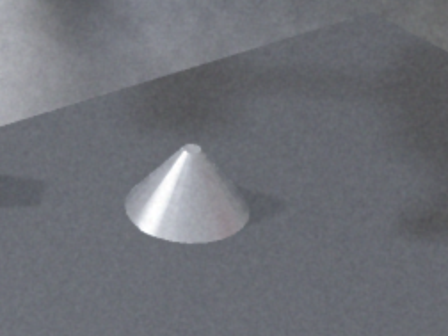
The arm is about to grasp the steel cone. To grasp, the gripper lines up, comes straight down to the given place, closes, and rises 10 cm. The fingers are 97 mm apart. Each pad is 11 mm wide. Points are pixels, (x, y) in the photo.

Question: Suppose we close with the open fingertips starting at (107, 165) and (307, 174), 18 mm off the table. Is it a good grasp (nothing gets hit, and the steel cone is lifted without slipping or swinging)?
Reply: No
